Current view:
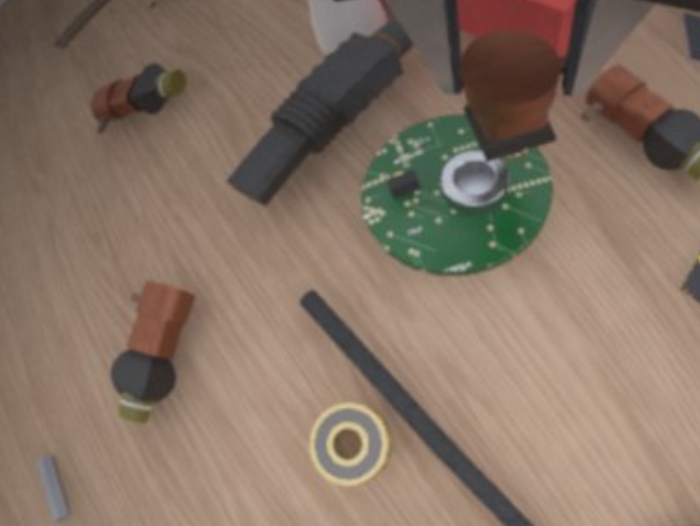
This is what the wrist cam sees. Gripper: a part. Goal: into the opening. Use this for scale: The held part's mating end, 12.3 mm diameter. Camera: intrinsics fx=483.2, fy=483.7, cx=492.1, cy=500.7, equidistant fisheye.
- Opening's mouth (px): (474, 176)
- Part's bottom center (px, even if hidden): (509, 143)
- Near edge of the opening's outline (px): (474, 194)
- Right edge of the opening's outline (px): (496, 176)
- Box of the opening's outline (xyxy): [453, 159, 496, 194]
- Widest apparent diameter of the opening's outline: 43 px
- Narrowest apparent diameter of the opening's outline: 34 px
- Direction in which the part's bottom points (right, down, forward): [0.03, -0.34, 0.94]
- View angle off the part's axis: 22 degrees
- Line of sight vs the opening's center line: 31 degrees
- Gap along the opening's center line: 9 mm
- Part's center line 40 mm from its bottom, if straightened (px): (515, 51)
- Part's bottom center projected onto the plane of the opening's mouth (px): (508, 160)

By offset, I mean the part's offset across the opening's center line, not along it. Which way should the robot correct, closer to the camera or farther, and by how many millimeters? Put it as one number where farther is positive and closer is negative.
-6 mm

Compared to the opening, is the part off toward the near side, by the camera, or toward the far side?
Toward the far side, 6 mm.

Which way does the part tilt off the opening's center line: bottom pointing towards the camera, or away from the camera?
Away

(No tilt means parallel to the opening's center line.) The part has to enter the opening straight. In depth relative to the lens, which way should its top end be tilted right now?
Away from the lens

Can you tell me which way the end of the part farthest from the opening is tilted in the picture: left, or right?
Left

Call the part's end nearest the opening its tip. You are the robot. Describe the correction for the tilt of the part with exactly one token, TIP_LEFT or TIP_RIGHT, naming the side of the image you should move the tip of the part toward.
TIP_LEFT
